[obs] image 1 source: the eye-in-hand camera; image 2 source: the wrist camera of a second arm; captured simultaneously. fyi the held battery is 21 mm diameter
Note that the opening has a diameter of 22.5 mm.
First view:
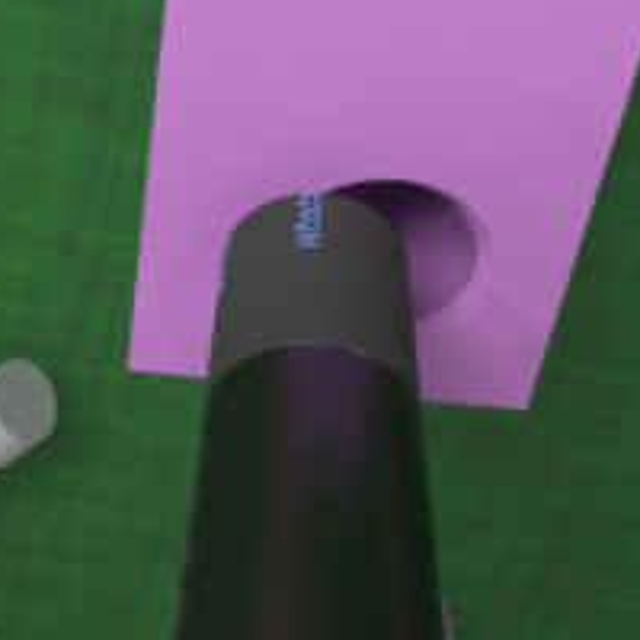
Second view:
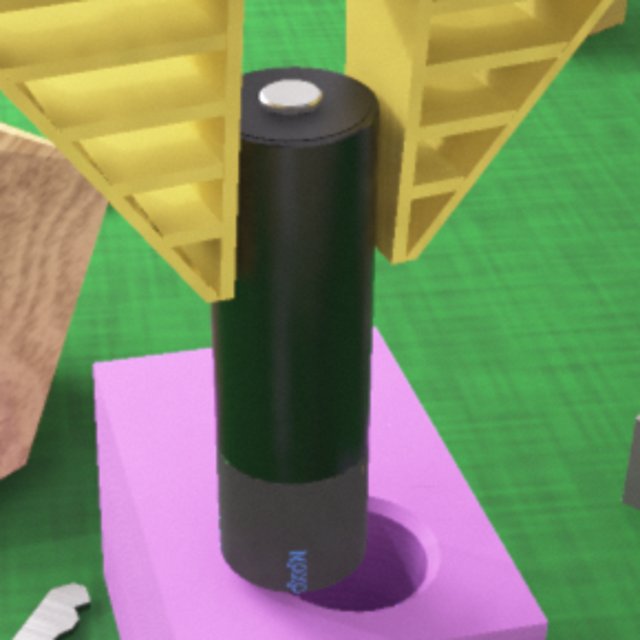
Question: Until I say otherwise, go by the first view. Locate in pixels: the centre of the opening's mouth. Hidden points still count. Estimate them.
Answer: (383, 267)
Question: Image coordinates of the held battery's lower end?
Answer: (315, 263)
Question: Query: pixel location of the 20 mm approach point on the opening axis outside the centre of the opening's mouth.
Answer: (401, 424)
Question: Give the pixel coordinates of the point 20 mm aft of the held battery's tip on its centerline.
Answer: (312, 426)
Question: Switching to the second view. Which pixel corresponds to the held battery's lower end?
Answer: (292, 543)
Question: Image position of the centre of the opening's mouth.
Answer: (350, 549)
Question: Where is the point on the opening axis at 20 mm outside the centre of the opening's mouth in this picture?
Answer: (356, 438)
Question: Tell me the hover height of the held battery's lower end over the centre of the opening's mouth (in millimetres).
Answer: 1.8
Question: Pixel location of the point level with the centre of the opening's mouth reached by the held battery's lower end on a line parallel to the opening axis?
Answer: (292, 552)
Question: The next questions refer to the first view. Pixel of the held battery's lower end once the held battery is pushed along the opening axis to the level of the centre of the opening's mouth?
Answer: (314, 251)
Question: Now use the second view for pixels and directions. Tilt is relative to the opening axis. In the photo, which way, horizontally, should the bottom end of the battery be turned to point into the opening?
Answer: Left
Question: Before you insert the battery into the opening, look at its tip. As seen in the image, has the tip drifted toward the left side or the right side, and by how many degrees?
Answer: The right side, 1.5 degrees
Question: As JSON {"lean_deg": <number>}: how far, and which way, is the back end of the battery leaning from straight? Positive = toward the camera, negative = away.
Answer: {"lean_deg": 1.8}
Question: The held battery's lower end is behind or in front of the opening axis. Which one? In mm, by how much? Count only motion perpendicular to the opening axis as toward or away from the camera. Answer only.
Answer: 1.3 mm in front
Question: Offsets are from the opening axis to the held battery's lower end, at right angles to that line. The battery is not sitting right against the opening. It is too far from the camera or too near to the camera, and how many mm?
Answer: Too near to the camera, by 1.3 mm.
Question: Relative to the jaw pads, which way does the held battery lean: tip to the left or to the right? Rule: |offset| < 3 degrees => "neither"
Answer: neither
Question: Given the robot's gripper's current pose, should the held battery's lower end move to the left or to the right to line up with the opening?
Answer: right
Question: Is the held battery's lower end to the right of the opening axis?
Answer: no
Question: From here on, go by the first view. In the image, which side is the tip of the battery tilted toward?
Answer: Right
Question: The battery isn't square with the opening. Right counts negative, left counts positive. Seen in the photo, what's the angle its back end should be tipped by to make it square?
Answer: -2.2°
